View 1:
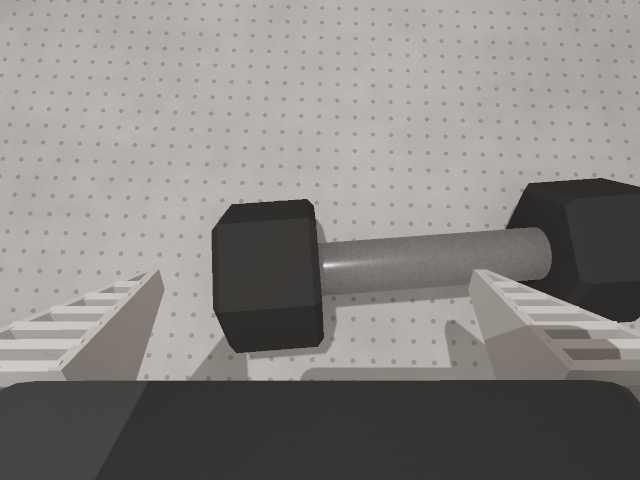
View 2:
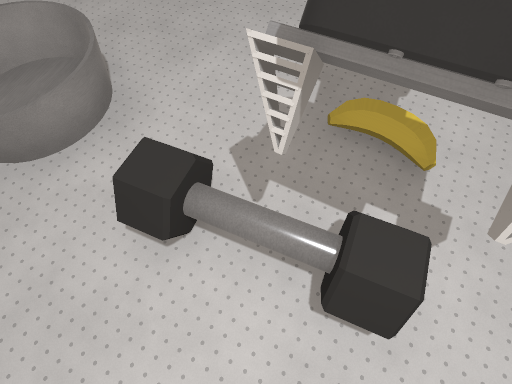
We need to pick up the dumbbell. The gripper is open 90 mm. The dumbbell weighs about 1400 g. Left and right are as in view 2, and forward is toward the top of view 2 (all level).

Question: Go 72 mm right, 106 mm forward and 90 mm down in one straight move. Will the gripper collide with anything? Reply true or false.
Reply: true
